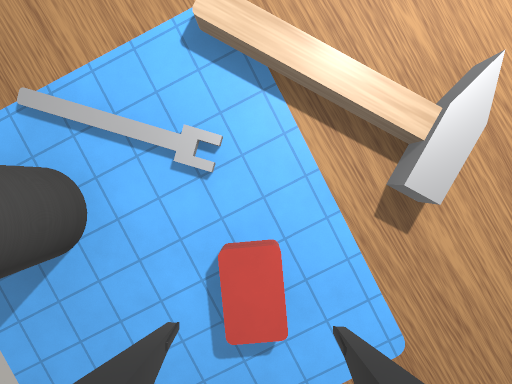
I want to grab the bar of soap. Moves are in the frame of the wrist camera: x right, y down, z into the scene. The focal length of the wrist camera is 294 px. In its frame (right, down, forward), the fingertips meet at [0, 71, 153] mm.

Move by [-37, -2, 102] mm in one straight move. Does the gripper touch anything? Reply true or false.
true
